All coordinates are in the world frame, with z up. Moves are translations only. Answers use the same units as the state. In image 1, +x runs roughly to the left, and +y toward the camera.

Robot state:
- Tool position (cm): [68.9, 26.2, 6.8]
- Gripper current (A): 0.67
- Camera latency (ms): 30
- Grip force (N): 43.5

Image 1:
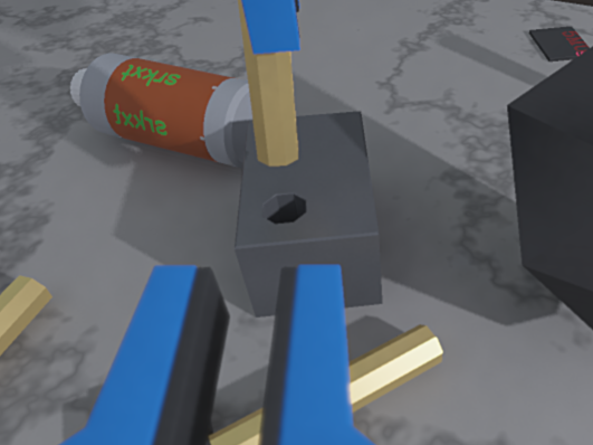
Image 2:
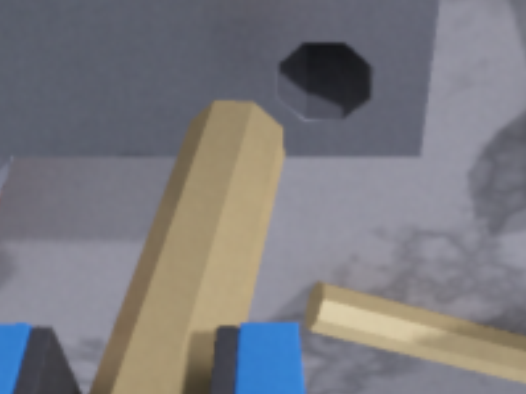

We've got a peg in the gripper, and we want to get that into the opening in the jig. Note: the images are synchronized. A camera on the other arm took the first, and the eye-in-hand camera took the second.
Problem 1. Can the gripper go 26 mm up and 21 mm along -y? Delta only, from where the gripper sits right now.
[0.0, -2.1, 2.6]

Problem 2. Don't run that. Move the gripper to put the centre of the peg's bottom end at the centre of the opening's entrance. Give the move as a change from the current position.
[0.0, 1.1, -1.1]
